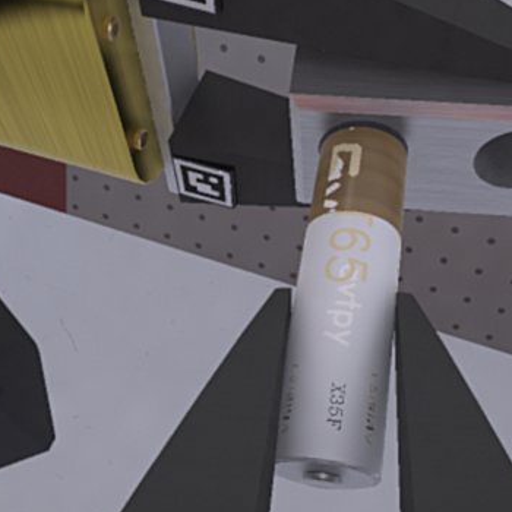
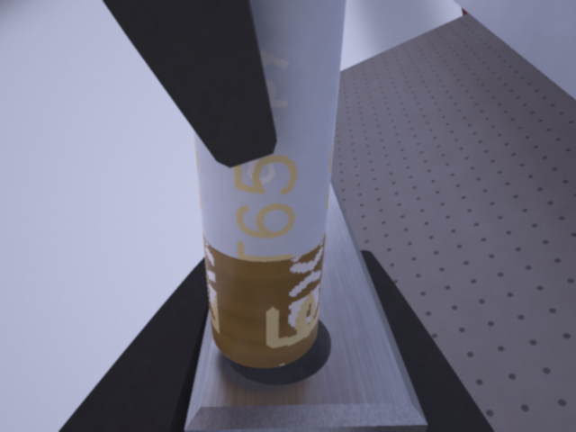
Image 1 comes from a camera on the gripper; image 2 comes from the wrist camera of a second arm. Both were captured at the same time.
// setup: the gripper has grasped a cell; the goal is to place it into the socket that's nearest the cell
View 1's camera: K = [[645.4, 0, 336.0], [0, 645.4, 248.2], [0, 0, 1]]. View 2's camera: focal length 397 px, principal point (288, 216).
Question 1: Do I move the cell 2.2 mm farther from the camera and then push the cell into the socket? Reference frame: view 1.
Not yet. Swing the cell's rear end 3° right, pivoting on its tip. Then make that move, and push it straight in.
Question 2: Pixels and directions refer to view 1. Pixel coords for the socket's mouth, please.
(363, 151)
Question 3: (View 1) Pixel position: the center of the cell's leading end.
(364, 156)
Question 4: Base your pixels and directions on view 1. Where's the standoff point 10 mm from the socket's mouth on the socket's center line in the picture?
(360, 189)
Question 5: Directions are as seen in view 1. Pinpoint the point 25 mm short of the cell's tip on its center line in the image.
(350, 257)
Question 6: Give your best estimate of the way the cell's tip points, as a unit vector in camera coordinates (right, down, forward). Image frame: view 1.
[0.12, -0.84, 0.52]
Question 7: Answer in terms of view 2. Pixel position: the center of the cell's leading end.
(265, 326)
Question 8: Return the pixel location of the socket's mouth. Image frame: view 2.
(277, 340)
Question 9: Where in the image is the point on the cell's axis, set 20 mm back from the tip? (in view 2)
(264, 229)
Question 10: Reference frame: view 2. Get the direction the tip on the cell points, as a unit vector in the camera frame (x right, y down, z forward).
[-0.03, 0.87, 0.50]
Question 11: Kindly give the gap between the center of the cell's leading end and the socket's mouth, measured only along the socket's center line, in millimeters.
3.0
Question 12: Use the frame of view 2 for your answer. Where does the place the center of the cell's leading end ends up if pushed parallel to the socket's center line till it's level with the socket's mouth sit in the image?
(265, 339)
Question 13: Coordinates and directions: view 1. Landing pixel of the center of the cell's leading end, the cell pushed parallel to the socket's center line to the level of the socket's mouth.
(364, 145)
